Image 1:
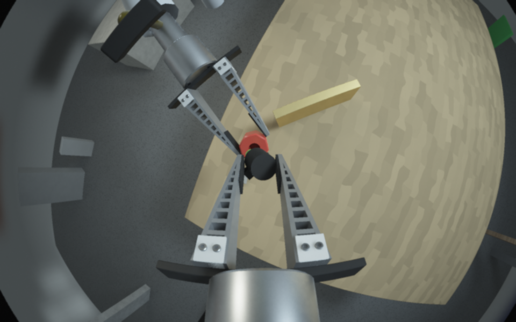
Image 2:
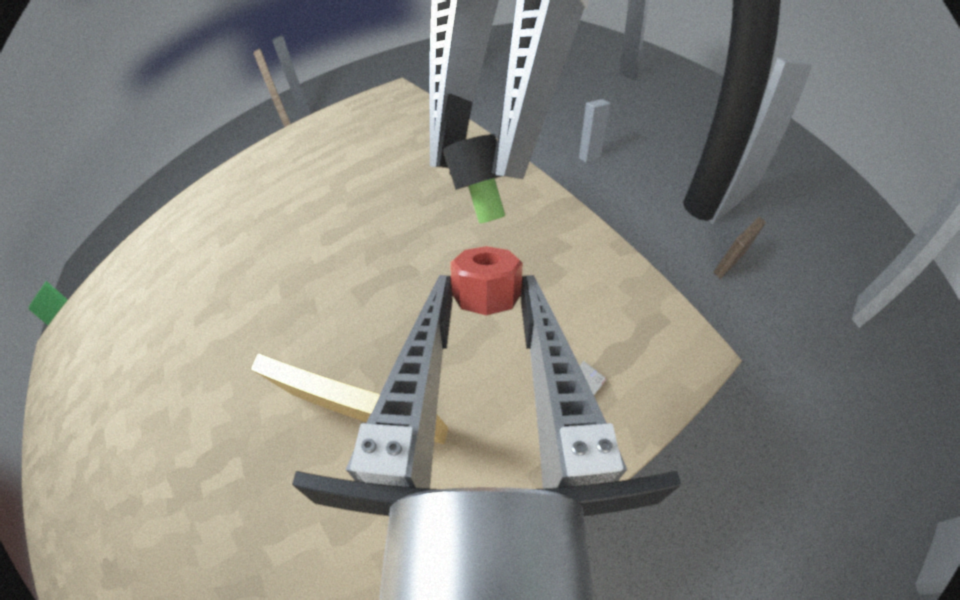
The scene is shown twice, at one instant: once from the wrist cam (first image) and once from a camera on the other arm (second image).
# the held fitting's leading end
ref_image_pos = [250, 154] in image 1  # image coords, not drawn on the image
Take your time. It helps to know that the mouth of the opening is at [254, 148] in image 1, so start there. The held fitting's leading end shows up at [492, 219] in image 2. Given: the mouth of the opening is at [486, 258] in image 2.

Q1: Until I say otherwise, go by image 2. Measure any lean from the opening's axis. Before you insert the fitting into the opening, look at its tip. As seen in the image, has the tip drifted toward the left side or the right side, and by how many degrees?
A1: The right side, 16 degrees
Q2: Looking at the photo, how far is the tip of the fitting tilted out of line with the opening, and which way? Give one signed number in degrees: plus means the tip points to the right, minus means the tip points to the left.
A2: 16°
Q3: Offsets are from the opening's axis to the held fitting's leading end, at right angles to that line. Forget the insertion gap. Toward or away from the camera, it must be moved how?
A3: Away from the camera
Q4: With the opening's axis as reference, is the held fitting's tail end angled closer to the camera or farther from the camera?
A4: Farther
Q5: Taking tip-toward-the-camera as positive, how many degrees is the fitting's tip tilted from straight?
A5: 14 degrees
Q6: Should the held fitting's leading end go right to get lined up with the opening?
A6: No
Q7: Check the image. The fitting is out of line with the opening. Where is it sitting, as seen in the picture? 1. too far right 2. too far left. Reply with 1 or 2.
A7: 1
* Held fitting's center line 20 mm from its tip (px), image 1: [257, 160]
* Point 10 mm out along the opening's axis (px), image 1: [254, 151]
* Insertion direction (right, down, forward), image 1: [-0.01, -0.34, 0.94]
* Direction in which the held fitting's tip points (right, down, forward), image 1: [-0.38, -0.34, 0.86]
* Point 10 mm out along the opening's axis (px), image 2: [486, 241]
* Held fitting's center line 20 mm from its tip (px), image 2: [480, 180]
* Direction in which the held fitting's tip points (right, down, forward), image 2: [0.28, 0.91, 0.30]
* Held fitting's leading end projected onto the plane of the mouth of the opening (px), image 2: [492, 260]
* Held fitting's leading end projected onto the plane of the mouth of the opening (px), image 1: [251, 148]
